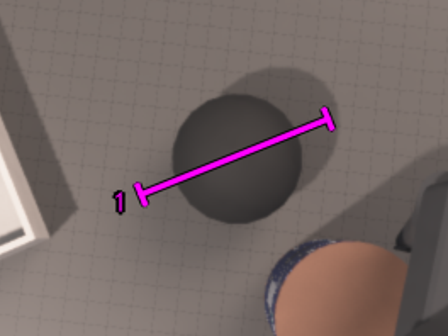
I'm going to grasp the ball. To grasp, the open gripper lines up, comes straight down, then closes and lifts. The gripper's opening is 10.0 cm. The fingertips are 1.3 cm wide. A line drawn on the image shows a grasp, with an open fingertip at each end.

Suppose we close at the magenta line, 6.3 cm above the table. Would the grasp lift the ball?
No.
